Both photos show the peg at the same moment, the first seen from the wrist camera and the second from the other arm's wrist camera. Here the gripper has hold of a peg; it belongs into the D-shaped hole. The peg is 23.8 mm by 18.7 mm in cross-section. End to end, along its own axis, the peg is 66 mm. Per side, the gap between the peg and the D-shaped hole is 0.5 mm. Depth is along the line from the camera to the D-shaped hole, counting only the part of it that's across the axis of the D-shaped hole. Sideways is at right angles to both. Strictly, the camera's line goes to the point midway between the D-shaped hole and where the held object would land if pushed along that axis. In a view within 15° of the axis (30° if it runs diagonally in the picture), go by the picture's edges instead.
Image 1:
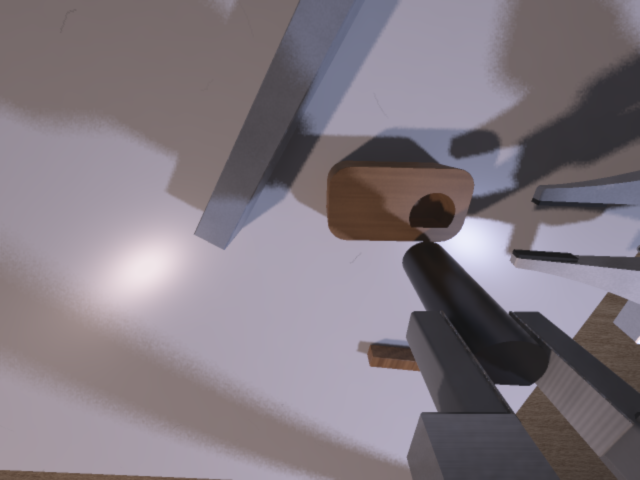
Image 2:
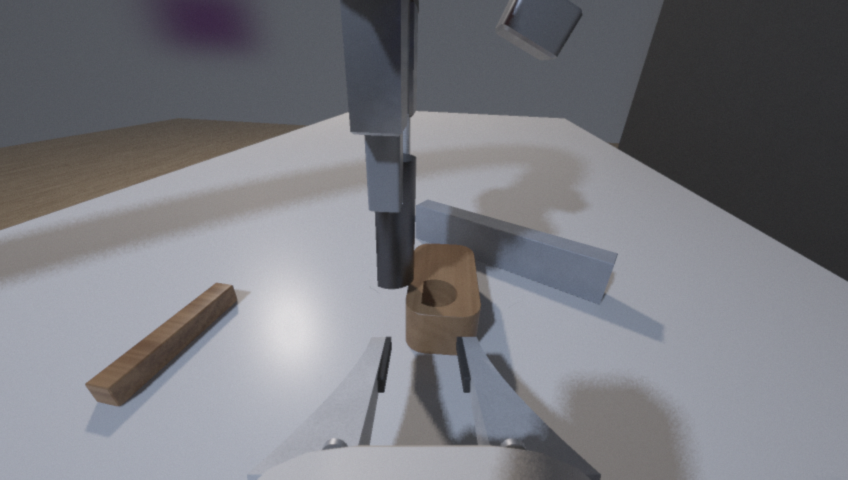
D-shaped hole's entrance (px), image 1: (432, 215)
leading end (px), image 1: (423, 260)
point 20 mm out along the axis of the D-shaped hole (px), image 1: (451, 229)
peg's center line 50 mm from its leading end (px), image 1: (474, 328)
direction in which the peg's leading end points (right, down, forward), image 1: [0.05, -0.41, 0.91]
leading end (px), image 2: (392, 277)
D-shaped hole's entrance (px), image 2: (435, 292)
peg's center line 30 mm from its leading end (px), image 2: (392, 227)
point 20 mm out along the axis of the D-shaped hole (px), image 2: (437, 262)
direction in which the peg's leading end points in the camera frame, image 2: [-0.03, 0.90, 0.43]
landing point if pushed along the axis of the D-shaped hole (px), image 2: (392, 287)
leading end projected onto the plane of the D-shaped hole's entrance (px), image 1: (419, 254)
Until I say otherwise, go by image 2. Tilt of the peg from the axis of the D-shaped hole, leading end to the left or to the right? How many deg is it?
0 degrees
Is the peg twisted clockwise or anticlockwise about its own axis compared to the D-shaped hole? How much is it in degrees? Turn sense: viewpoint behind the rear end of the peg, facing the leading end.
anticlockwise, 1 degree
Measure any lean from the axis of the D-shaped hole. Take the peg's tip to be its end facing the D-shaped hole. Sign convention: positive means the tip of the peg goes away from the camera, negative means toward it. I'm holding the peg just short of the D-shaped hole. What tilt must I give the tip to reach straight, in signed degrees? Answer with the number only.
3
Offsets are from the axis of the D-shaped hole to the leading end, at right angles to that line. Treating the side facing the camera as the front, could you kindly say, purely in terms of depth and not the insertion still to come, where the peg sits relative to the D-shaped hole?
Behind it
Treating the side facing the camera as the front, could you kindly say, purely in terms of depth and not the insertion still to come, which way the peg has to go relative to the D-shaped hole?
Toward the front
